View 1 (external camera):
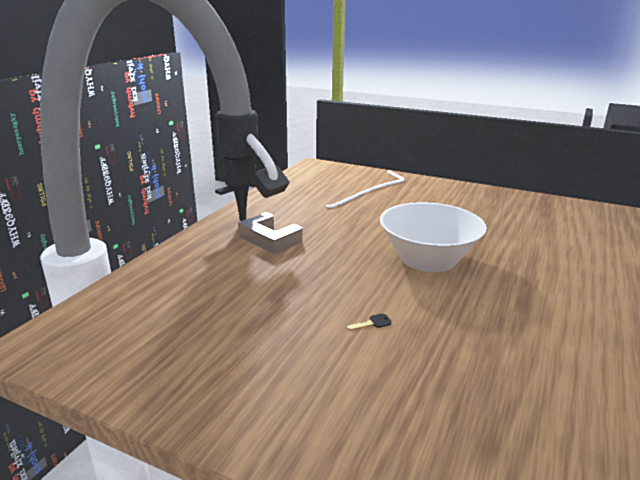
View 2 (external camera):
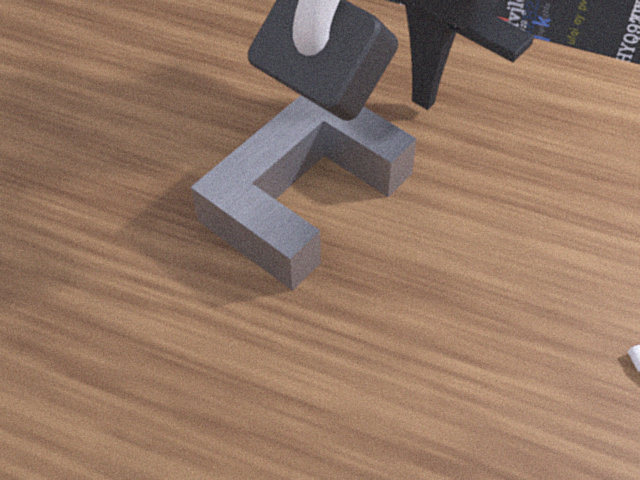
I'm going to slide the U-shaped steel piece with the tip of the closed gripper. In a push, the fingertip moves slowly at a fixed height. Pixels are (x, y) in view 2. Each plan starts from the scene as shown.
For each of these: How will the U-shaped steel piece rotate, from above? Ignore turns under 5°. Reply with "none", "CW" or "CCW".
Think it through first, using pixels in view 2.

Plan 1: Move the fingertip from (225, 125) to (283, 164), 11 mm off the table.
Center of mass: (297, 173)
Looking along the push, its line passes 1 mm left of the center of mass.
That leaves almost no lever to turn it.
Answer: none

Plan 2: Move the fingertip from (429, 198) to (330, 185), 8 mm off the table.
Center of mass: (297, 173)
Looking along the push, its line passes 1 mm left of the center of mass.
That leaves almost no lever to turn it.
Answer: none

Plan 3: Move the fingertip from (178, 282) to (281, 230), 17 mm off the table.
Center of mass: (297, 173)
Looking along the push, its line passes 27 mm right of the center of mass.
Pushing on the right turns it counterclockwise.
Answer: CCW

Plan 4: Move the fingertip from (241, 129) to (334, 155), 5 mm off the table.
Center of mass: (297, 173)
Looking along the push, its line passes 23 mm left of the center of mass.
Pushing on the left turns it clockwise.
Answer: CW

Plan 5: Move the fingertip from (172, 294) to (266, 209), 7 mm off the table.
Center of mass: (297, 173)
The line of the push goes through the center of mass.
That leaves almost no lever to turn it.
Answer: none

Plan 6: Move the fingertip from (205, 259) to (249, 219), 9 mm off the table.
Center of mass: (297, 173)
Looking along the push, its line passes 1 mm left of the center of mass.
That leaves almost no lever to turn it.
Answer: none
